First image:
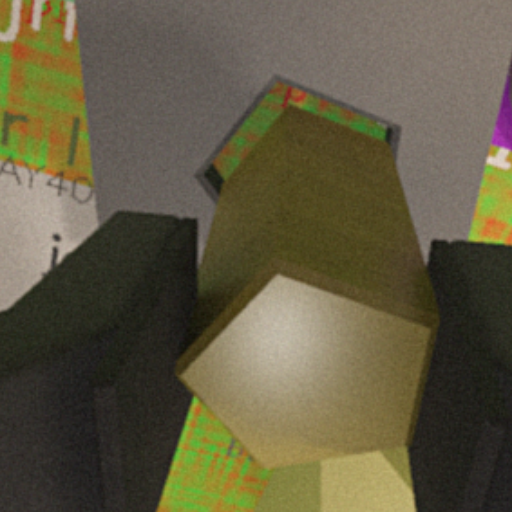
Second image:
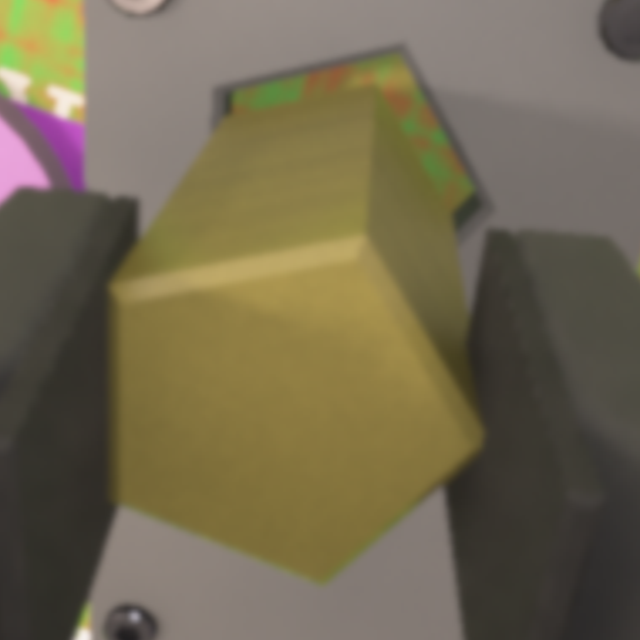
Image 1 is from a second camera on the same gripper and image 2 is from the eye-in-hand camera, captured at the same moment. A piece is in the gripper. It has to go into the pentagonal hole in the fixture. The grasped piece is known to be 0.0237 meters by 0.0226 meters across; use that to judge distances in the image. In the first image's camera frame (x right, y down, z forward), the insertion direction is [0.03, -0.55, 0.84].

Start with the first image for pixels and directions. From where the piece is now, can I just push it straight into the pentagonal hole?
Yes. It's lined up and straight, so guide it straight in.
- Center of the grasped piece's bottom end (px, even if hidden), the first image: (311, 186)
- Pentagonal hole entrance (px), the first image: (303, 183)
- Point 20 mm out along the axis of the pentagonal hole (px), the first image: (302, 247)
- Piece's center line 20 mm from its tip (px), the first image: (311, 252)
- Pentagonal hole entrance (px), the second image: (335, 193)
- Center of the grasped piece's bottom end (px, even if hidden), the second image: (323, 198)
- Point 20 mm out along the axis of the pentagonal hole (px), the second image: (322, 265)
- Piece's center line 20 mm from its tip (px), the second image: (307, 273)
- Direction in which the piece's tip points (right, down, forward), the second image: [0.11, -0.42, 0.90]
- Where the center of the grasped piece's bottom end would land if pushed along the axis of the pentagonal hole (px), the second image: (324, 194)
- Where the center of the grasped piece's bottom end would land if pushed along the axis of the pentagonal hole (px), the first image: (311, 182)
